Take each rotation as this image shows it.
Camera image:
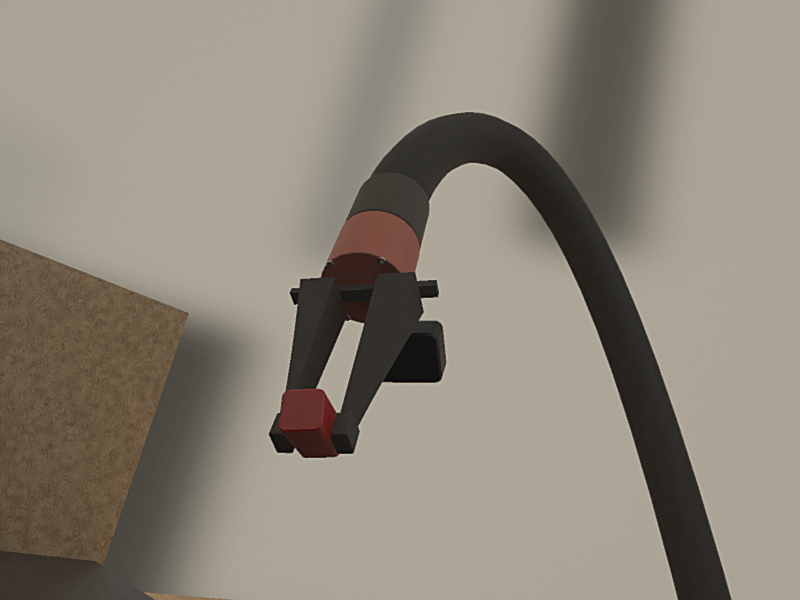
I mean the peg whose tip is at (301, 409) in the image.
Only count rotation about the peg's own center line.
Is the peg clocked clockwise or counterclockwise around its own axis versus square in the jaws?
Counterclockwise

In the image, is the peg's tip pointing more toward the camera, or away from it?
Toward
